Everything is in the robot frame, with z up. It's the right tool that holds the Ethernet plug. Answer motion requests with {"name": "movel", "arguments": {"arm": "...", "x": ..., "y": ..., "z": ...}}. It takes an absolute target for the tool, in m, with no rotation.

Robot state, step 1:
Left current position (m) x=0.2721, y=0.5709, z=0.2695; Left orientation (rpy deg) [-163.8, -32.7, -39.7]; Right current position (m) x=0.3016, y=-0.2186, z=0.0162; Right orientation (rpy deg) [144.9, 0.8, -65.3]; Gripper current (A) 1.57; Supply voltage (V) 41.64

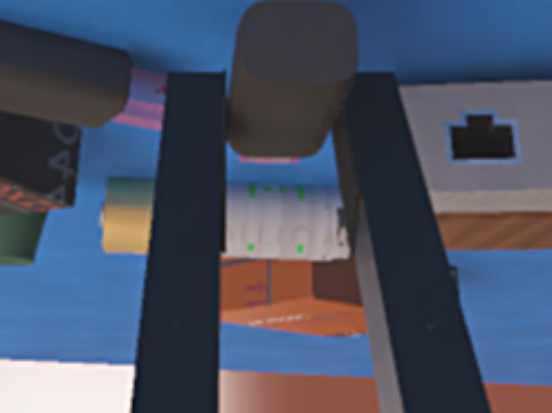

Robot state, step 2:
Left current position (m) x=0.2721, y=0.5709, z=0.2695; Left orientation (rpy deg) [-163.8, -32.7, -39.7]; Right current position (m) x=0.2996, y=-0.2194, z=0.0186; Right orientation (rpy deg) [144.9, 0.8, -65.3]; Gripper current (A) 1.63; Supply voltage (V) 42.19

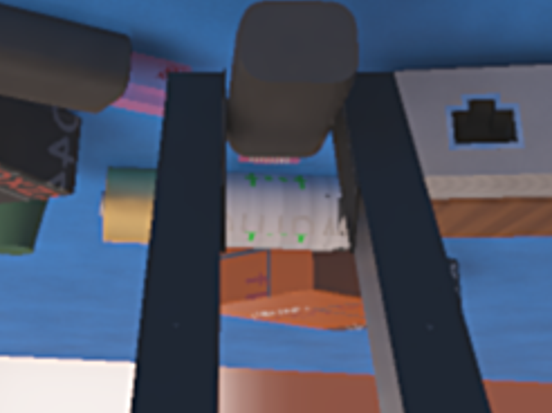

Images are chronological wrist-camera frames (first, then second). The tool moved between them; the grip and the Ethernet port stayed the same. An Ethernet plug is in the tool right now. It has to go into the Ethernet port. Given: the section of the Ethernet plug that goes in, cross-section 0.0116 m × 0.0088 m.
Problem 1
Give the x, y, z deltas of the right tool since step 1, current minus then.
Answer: x=-0.0020, y=-0.0008, z=0.0024
